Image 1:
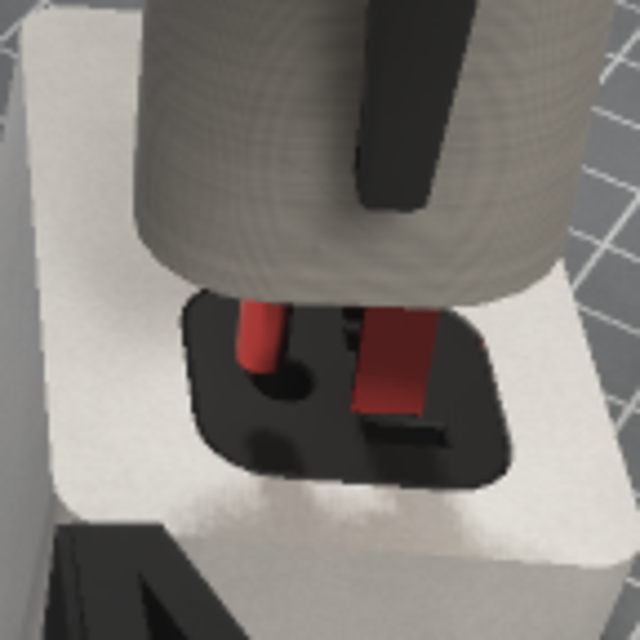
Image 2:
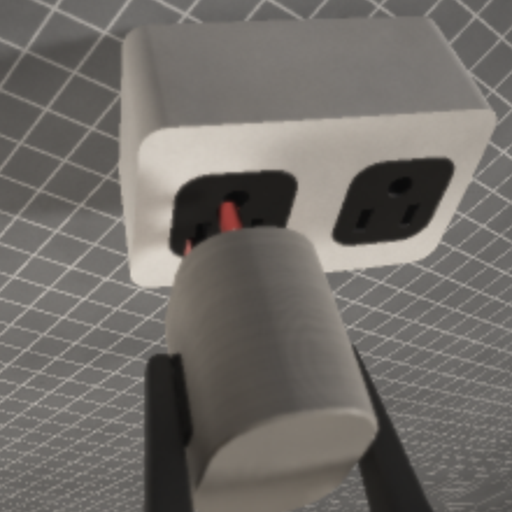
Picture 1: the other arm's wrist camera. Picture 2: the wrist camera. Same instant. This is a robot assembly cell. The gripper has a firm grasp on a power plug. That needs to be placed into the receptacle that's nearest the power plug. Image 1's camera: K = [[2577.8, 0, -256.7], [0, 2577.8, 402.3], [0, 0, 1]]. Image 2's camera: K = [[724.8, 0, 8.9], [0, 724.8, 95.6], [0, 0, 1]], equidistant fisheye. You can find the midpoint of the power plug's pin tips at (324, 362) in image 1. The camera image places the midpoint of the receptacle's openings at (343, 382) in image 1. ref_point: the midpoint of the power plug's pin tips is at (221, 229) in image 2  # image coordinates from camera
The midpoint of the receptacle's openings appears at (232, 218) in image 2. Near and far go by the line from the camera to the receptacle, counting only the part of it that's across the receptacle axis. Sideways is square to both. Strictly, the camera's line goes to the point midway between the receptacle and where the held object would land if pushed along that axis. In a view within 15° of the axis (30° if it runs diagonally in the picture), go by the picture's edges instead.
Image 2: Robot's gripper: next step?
Tilt the power plug's tail end 2 deg to the left and 7 deg away from the viewer, pivoting on its leading end. Turn it 4 deg anticlockwise, as seen from its tail end. Shift the power plug 2.8 mm to the right and 4.6 mm away from the viewer. Then push it straight in.
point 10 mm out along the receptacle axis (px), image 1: (367, 303)
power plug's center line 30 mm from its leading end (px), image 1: (359, 100)
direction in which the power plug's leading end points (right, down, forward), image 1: [0.05, 0.74, 0.68]
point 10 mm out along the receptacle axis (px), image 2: (240, 253)
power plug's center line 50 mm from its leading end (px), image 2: (272, 431)
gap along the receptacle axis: 5.9 mm
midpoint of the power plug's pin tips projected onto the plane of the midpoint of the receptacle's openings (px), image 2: (216, 208)
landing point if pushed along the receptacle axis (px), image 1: (311, 407)
